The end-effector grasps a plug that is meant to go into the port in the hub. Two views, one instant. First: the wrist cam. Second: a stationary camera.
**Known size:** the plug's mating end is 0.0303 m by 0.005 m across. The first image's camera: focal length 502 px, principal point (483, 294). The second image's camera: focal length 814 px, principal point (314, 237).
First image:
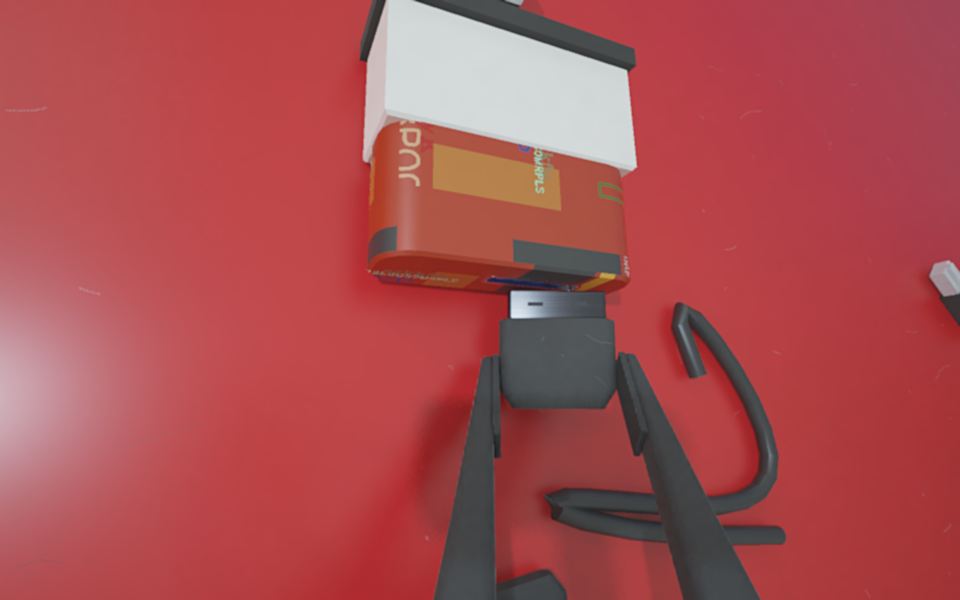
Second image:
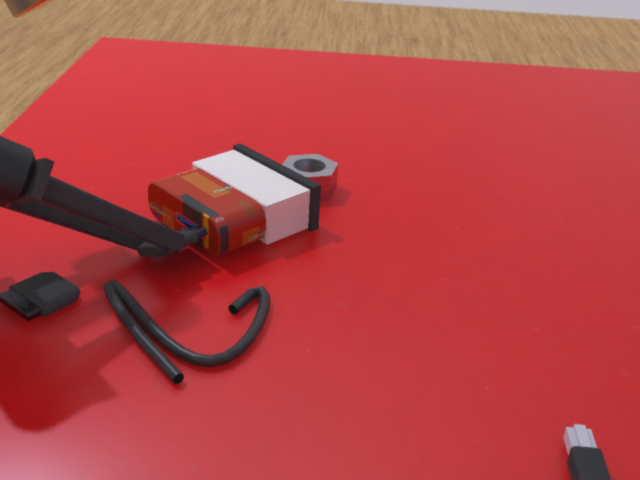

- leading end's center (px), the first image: (555, 292)
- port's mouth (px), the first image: (532, 284)
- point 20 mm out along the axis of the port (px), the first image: (535, 349)
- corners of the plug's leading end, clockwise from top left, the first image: (507, 290), (606, 290), (602, 293), (507, 293)
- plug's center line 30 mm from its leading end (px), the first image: (557, 390)
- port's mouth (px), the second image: (190, 225)
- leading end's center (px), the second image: (195, 231)
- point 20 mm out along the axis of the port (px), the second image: (163, 234)
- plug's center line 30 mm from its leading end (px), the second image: (155, 248)
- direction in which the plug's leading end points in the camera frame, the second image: [0.73, -0.37, 0.57]
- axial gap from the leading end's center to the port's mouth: 2 mm
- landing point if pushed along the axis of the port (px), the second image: (197, 230)
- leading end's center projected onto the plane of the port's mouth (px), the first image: (555, 286)
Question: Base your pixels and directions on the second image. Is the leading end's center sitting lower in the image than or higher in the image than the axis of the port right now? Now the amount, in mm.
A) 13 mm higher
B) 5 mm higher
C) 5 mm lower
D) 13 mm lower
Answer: C
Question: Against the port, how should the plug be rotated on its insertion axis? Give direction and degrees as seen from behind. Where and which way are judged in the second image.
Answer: Clockwise 25.5°
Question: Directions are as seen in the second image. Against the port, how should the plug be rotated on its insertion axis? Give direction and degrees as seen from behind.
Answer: Clockwise 25.5°
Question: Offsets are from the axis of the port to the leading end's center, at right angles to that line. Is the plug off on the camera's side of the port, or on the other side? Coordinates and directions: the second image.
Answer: the camera's side
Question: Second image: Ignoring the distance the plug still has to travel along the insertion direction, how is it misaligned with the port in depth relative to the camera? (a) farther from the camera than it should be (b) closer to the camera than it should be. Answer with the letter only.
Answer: b
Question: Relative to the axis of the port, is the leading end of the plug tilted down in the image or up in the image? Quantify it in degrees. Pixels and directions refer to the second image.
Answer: up, 3.5 degrees
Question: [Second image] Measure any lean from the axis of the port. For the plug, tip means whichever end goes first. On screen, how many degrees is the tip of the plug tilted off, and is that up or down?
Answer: 3.5°, up
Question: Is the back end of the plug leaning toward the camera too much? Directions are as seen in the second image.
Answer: No
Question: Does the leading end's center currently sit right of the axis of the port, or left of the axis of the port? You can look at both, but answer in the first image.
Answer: right
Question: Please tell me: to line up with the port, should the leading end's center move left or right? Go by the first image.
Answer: left
